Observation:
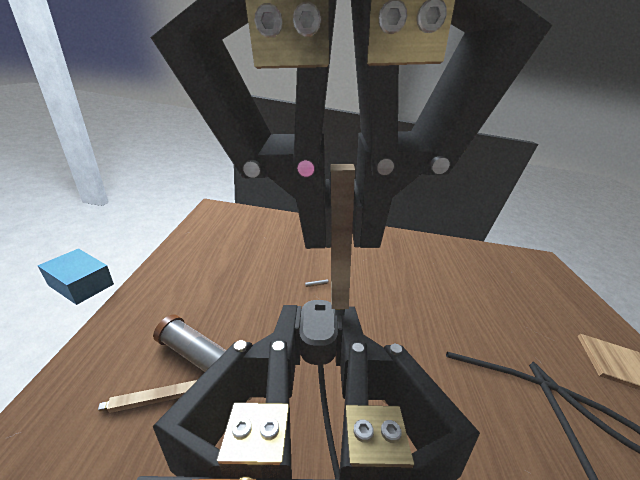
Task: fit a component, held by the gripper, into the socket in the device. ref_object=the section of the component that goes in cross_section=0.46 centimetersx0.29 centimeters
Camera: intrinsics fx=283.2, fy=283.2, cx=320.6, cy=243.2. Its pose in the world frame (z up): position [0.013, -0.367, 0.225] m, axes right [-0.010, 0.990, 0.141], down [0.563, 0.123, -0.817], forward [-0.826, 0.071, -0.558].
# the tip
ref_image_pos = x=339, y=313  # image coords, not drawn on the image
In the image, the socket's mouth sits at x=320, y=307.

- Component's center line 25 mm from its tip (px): x=340, y=271
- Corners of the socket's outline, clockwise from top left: x=314, y=304, x=325, y=304, x=325, y=310, x=314, y=310
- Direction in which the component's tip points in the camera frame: [0.02, 0.83, 0.56]
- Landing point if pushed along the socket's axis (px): x=339, y=316
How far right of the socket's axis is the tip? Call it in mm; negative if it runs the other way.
+9.4
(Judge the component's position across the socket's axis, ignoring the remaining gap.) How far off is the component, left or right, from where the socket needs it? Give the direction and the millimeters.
9.4 mm right
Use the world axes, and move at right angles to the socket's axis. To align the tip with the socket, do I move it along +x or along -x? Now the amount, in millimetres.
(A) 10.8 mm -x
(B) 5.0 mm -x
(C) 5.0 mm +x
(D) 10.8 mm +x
B
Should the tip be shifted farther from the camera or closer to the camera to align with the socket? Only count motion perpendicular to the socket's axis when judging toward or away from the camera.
Farther
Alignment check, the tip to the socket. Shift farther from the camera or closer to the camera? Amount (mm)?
4.5 mm farther
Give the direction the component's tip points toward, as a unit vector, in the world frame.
[0.00, 0.16, -0.99]
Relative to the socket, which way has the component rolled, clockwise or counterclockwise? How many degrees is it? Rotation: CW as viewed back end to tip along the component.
Unclear from this view: probably between 26° clockwise and 7° counterclockwise. A closer look or another angle would help.
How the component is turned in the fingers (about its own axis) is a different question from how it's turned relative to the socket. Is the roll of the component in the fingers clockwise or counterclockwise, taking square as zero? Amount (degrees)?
Hard to tell from this view: probably between 11° clockwise and 22° counterclockwise. A closer look or another angle would help.
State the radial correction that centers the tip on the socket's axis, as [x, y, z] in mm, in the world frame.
[-5.0, -9.0, -1.1]
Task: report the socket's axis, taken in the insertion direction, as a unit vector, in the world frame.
[-0.01, 0.12, -0.99]
